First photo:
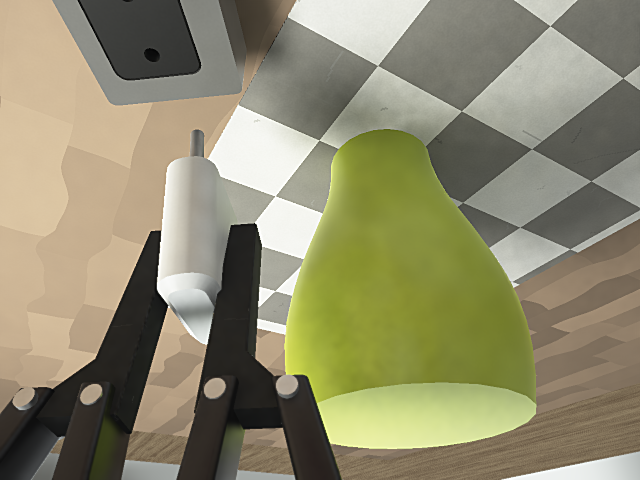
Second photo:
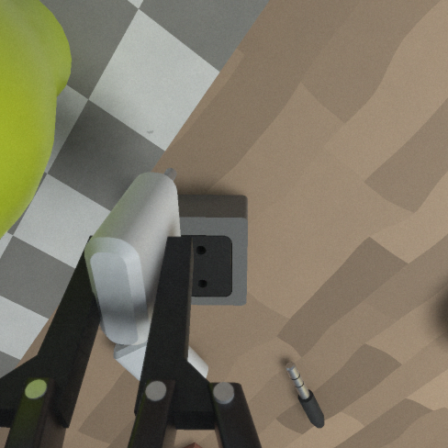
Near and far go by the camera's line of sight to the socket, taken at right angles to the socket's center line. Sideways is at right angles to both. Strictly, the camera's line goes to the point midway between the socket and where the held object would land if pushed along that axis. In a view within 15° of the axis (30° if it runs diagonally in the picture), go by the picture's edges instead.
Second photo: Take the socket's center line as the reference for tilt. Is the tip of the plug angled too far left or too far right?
Too far right
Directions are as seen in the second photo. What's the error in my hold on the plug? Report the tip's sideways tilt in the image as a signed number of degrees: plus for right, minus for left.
6°
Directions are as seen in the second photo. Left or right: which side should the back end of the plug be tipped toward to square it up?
Right
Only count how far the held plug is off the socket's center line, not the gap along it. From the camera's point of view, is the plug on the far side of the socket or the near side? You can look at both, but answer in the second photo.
The near side
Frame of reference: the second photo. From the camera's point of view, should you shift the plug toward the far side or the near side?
The far side
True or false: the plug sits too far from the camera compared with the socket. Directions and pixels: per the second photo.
False
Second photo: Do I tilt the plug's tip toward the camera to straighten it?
No.
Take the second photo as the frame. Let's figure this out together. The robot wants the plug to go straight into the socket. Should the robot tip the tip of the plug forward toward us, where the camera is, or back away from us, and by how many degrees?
Back away from us, 2 degrees.
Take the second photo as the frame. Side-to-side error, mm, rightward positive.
-18 mm
